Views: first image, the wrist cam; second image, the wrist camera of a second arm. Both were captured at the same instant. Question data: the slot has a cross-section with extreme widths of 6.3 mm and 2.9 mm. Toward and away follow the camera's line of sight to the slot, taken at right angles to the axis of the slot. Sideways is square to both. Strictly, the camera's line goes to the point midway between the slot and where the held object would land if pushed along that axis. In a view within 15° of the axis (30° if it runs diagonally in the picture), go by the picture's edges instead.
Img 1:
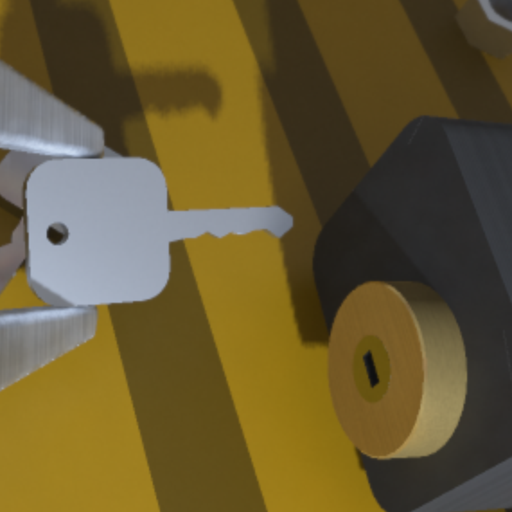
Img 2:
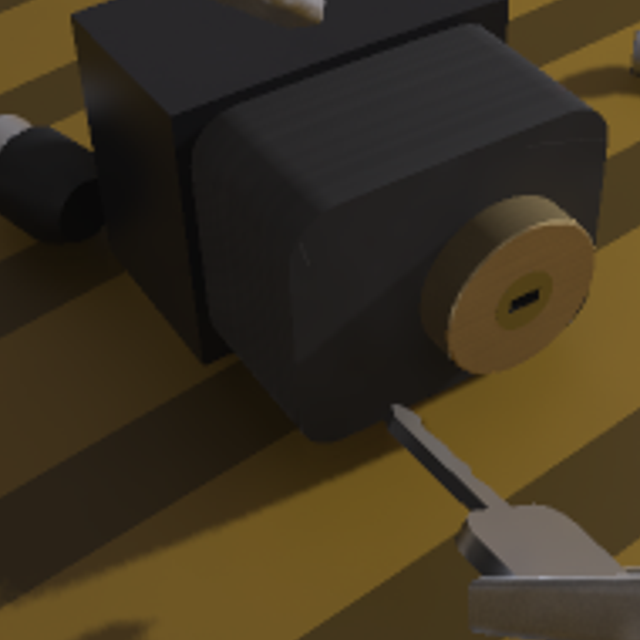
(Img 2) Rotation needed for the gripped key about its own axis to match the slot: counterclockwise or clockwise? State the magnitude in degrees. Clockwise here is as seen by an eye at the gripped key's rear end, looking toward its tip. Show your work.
Across its tip, its midline runs from (388, 418) to (395, 404)
Matched to the slot, that would run from (391, 417) to (392, 406)
So it's rolled about 34° clockwise
Final answer: counterclockwise, 34 degrees
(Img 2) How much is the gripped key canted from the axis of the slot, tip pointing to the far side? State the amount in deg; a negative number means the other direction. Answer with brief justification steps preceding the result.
If it were straight, the gripped key would be seen about 55° from end-on
It's seen about 59° from end-on
Its rear end leans 59 - 55 = 4° to the far side, so its tip points to the near side
Final answer: -4
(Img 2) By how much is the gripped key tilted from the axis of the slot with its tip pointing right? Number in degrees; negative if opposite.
-2
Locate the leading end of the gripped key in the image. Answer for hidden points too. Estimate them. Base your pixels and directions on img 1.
(289, 221)
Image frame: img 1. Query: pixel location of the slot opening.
(371, 369)
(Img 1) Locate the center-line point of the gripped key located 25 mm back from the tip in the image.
(168, 227)
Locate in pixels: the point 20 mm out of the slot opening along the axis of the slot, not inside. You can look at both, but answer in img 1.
(270, 370)
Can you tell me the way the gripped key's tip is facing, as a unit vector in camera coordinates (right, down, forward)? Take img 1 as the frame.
[0.94, -0.07, 0.34]
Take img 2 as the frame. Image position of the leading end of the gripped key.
(391, 411)
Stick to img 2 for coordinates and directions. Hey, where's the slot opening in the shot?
(524, 300)
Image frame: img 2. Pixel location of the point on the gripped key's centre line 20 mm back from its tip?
(474, 492)
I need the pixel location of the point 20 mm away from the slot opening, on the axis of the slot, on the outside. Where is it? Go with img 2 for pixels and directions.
(599, 370)
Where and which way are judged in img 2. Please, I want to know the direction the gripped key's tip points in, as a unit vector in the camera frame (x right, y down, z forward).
[-0.62, -0.62, 0.48]
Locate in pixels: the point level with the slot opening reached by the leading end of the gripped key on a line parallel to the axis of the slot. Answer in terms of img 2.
(364, 381)
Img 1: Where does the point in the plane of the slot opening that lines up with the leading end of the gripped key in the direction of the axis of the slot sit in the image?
(324, 223)
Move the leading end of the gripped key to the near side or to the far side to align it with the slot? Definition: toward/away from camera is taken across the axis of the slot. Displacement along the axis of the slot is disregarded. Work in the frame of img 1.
near side
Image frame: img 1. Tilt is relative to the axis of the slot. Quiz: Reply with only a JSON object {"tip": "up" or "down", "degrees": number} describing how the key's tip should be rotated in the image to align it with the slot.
{"tip": "down", "degrees": 5}
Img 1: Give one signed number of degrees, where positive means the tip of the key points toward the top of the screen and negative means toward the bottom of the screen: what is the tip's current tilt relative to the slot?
5
